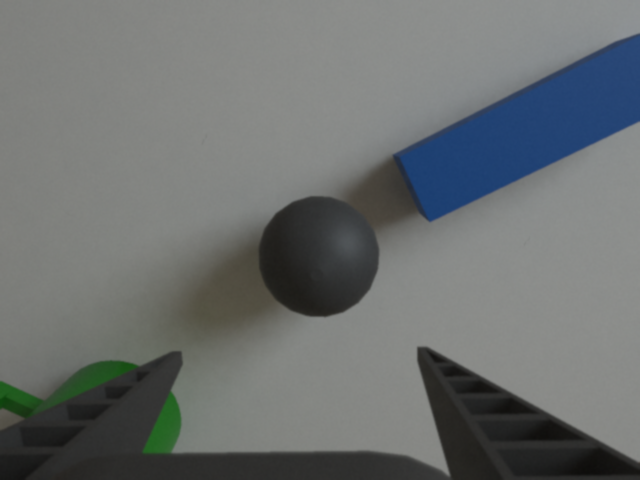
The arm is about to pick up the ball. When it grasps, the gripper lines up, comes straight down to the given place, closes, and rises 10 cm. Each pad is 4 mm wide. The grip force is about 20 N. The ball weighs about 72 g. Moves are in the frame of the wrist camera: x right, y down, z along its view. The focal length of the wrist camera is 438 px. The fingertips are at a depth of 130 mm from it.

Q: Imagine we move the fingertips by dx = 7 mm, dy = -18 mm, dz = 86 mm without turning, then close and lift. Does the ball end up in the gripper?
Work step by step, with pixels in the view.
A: Open fingertips: [251, 274] and [392, 271]
Their height above the table: 38 mm
Way in: clear.
The fingers overlap it by 22 mm from their tips.
Width at the pads: 58 mm
Once gripped, the pads press on it about 15° from head-on.
Weight: about 72 g
Center of mass: [318, 256], 7 mm horizontally from the middle of where it's gripped
The pads can hold that.
Answer: Yes
